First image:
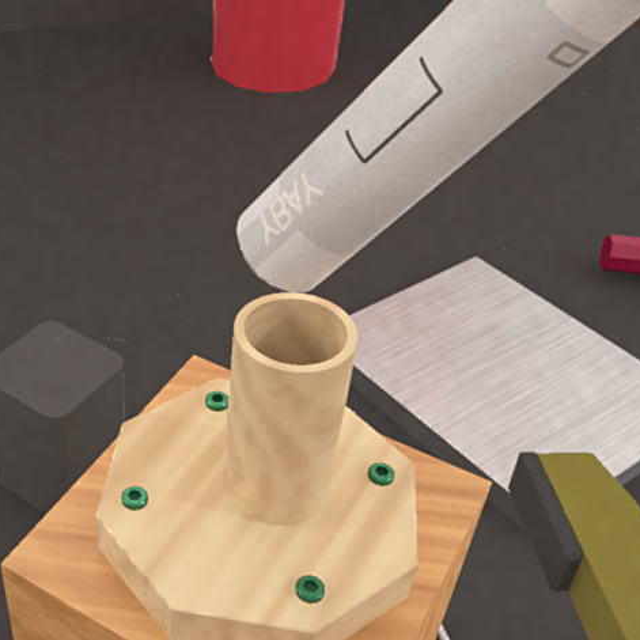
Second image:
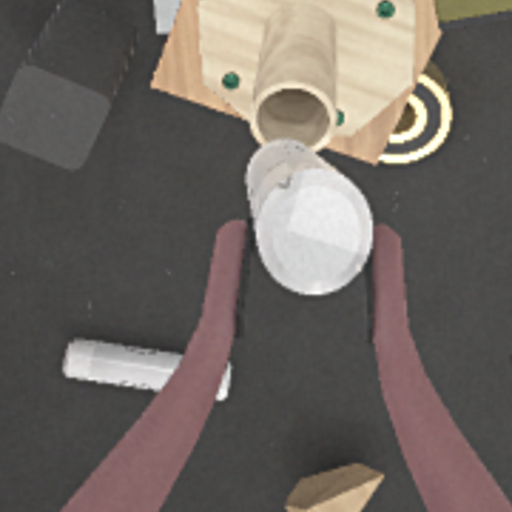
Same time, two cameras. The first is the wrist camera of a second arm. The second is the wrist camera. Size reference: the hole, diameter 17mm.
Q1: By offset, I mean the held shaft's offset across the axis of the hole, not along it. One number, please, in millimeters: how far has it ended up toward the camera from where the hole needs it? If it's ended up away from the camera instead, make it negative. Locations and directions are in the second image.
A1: -5.3 mm
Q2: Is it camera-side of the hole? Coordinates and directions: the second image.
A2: No.
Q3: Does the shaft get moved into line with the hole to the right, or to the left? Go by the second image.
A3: right
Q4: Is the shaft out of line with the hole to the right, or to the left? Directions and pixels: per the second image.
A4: left
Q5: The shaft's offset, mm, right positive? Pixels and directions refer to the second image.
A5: -1.1 mm
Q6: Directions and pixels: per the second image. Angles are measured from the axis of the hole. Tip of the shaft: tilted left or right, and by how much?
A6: Left by 4°
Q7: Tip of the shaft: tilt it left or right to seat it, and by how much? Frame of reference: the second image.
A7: Right by 4°
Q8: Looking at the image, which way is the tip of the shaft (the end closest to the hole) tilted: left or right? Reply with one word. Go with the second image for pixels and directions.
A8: left
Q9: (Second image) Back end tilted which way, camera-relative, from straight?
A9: Toward the camera.
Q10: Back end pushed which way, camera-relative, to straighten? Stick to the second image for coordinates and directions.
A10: Away from the camera.
